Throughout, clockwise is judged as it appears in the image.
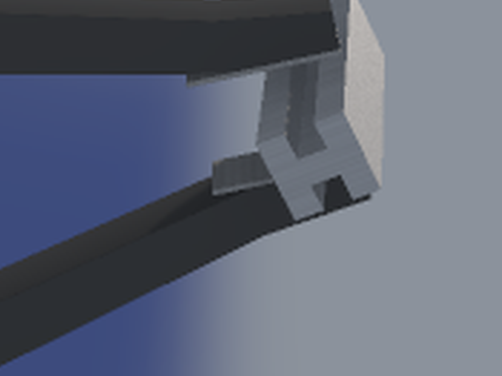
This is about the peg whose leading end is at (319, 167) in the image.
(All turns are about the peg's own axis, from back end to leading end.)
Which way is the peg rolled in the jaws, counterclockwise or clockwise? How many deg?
counterclockwise, 11.9°
